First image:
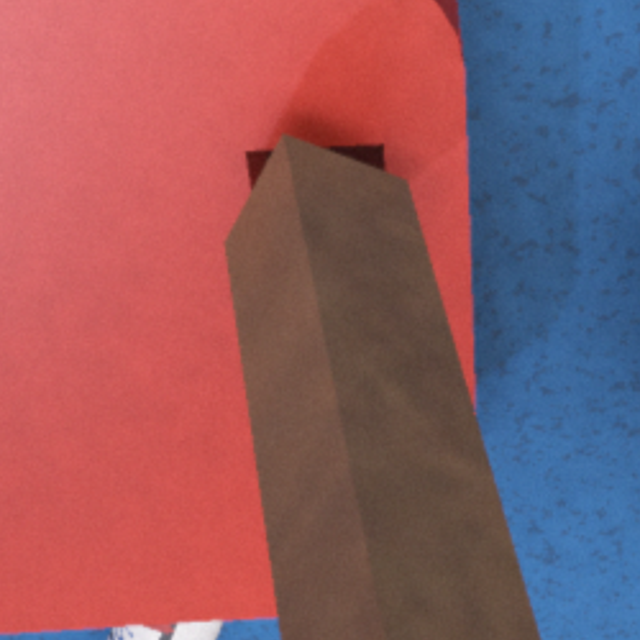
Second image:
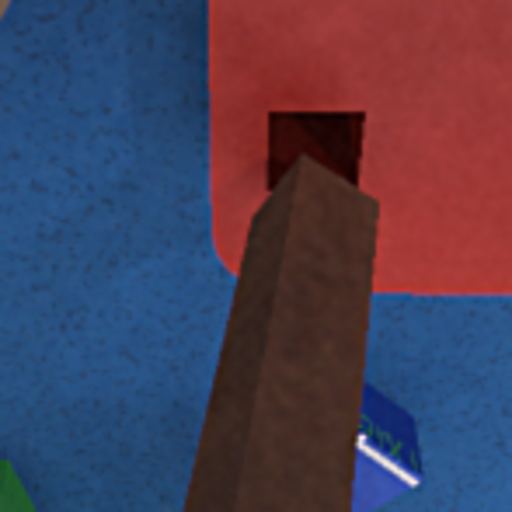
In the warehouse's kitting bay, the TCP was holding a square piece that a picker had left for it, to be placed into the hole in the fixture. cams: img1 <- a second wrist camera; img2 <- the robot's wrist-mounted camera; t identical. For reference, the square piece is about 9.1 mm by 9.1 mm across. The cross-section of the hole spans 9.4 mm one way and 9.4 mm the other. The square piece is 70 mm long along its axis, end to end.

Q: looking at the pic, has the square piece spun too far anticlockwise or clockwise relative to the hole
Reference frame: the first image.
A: clockwise
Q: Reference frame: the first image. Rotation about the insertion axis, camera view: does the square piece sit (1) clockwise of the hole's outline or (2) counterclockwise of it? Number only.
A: 1
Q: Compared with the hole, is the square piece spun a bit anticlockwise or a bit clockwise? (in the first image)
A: clockwise
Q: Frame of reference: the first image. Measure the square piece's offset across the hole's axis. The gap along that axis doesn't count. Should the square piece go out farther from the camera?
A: Yes
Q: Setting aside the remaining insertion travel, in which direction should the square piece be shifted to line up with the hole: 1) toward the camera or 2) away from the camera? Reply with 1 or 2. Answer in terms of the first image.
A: 2
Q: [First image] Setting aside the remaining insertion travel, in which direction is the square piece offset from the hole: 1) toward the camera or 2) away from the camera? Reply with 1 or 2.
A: 1
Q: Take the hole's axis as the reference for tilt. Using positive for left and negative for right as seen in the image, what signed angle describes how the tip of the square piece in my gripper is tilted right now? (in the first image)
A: 8°
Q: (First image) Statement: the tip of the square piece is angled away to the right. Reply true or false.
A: false
